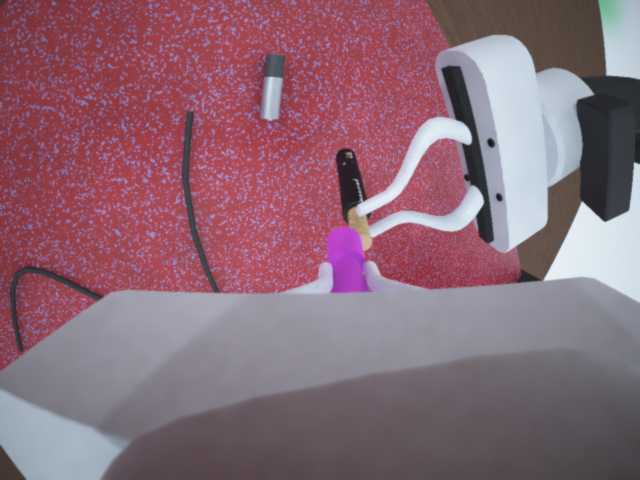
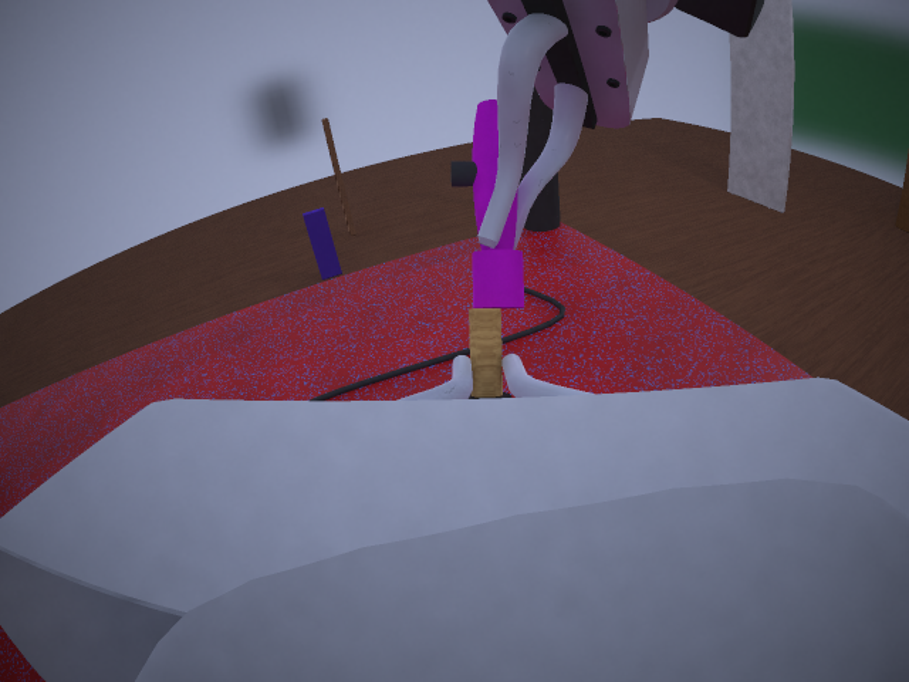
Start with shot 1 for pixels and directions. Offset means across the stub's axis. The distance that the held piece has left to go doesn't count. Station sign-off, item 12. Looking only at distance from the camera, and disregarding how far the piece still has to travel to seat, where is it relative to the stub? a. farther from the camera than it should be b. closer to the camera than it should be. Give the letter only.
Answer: b

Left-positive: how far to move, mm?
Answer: -8.4 mm

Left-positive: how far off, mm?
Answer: 8.4 mm
